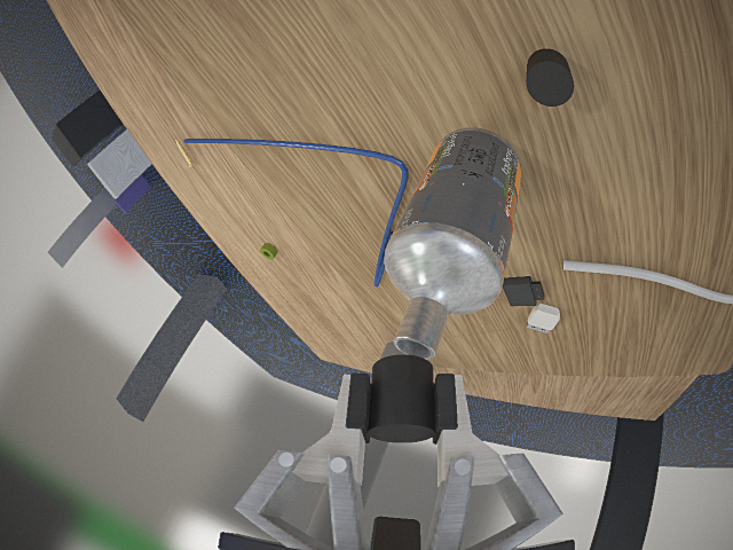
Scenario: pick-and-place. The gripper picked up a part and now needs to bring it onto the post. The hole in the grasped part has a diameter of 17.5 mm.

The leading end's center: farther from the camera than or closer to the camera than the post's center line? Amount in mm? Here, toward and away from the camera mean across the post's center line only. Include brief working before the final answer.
Leading end at x=402, y=369, post at x=413, y=349
Gap along the axis ≈ 11.7 mm
Pushed straight on, it lands at x=414, y=340
Its miss has a component of 7.8 px closer to the camera
Scale that way ≈ 1.08 px/mm
Offset = 7.8 / 1.08 = 7.2 mm
Final answer: Closer, 7.2 mm
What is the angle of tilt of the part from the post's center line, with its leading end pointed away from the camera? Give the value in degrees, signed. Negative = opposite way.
10
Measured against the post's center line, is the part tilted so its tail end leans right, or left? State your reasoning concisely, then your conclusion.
Leading end at x=402, y=369
20 mm back along its center line: x=401, y=423
If it were straight, that would be at x=380, y=421
The difference has a component of 19.7 px right
At about 3.06 px/mm, that's 19.7 / 3.06 = 6.4 mm
Its tail end leans asin(6.4 / 20) = 19° that way, so its leading end points left
Final answer: Right
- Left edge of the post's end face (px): x=393, y=341
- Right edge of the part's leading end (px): x=432, y=371
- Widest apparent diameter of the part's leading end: 61 px
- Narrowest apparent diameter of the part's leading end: 28 px
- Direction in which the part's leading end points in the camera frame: [0.07, -0.73, 0.68]
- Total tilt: 21°
